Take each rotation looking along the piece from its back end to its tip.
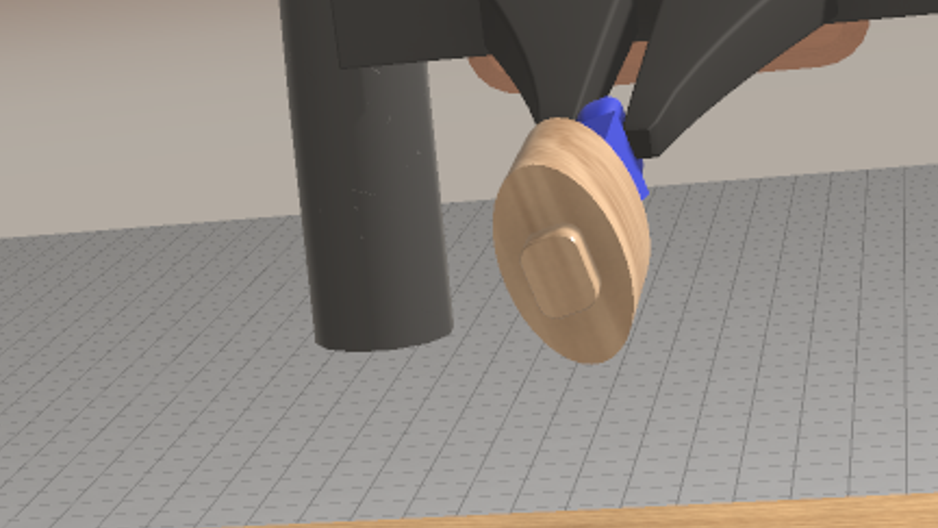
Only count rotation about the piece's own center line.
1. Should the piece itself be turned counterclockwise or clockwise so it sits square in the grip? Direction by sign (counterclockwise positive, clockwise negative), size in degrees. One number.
16
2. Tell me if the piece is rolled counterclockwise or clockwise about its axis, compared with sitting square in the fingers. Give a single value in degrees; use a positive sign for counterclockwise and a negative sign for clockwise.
-16
